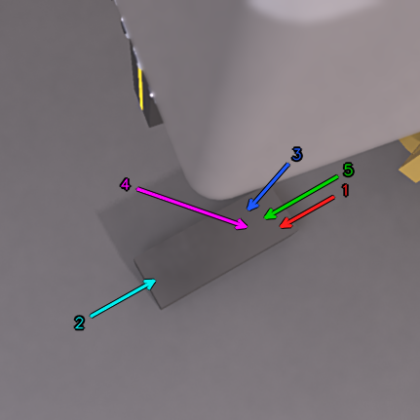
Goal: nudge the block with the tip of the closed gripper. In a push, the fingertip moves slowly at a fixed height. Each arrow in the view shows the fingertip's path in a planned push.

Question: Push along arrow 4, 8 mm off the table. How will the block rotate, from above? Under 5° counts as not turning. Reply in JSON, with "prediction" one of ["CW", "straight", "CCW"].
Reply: {"prediction": "CW"}
